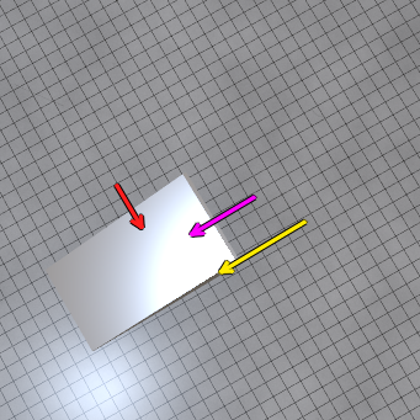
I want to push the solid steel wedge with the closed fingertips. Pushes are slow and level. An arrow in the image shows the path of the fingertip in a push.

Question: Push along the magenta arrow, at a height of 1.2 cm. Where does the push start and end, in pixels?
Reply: From (254, 197) to (192, 234)

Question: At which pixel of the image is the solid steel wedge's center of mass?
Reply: (158, 254)

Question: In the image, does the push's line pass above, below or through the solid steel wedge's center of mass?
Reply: Through it

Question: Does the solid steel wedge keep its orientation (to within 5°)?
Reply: Yes
